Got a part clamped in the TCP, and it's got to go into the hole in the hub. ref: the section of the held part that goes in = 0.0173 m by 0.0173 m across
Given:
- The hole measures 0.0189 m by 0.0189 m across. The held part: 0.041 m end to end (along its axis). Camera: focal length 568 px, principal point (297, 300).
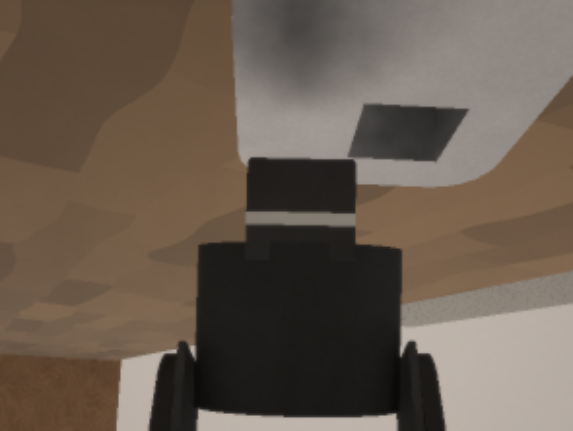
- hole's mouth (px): (403, 135)
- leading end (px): (301, 171)
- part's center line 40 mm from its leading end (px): (296, 403)
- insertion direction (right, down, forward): [0.01, -0.97, 0.26]
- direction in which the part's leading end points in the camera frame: [0.02, -1.00, 0.03]
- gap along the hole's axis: 12 mm
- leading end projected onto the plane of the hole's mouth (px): (302, 110)
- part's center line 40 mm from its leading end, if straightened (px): (299, 405)

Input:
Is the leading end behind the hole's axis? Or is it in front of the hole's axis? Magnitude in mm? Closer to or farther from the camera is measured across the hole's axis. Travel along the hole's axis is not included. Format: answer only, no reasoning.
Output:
in front, 10 mm

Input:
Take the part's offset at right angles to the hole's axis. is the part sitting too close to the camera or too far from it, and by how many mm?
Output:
too close to the camera, 10 mm

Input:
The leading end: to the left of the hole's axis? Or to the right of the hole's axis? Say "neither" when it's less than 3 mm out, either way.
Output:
left

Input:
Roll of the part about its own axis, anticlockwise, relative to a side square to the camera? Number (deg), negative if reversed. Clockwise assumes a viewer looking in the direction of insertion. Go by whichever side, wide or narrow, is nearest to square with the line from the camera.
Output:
0

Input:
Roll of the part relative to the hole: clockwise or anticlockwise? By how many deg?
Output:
anticlockwise, 4 degrees

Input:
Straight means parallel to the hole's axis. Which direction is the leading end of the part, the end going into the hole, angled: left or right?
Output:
right

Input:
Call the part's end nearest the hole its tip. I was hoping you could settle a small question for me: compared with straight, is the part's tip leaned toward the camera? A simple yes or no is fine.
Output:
Yes

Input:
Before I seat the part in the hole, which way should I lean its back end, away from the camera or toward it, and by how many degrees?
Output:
Toward the camera, by 13 degrees.

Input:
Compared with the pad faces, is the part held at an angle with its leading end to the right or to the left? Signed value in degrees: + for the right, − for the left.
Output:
1
